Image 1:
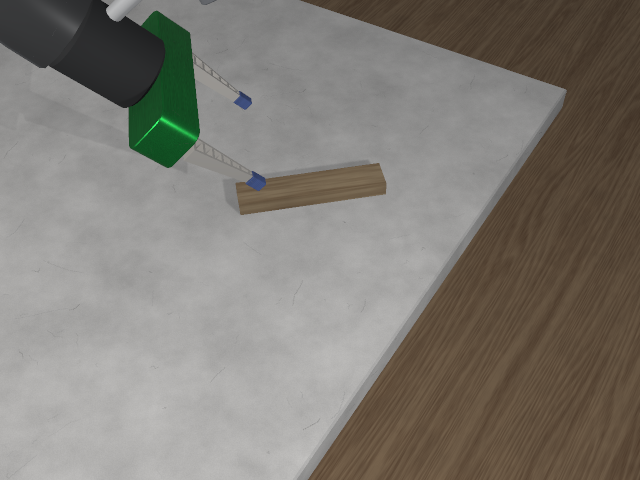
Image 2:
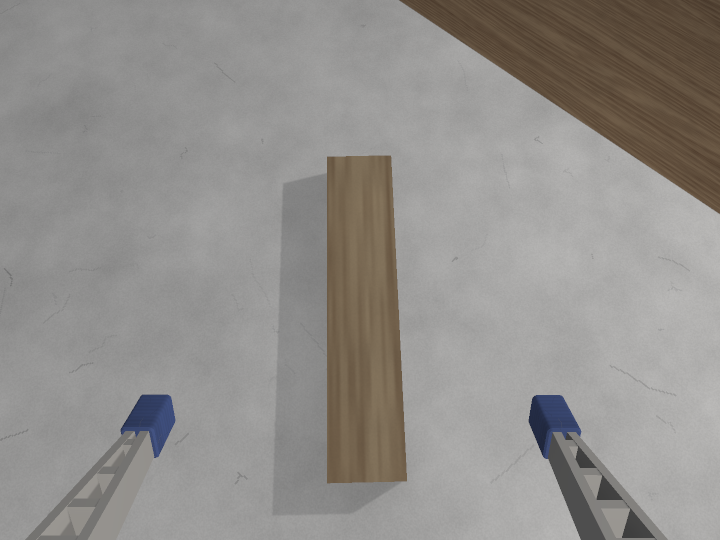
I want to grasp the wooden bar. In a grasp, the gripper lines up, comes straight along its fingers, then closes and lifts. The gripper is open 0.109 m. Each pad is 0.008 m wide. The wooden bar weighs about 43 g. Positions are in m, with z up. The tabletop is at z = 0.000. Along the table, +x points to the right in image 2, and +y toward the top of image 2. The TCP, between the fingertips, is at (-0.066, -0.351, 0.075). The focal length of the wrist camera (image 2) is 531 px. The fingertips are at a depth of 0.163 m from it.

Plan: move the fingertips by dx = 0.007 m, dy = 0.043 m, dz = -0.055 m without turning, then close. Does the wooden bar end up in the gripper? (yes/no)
no

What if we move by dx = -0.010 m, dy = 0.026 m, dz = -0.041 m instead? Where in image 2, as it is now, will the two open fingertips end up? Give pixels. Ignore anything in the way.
(190, 350) and (466, 350)

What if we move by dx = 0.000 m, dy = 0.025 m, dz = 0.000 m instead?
(183, 327) and (521, 328)
